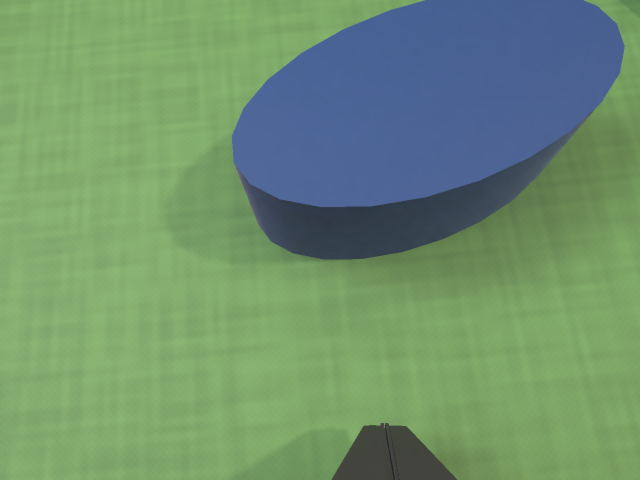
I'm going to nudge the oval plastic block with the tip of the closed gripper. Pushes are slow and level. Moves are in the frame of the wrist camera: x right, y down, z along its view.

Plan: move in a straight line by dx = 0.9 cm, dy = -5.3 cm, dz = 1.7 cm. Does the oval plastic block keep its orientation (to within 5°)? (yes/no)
yes
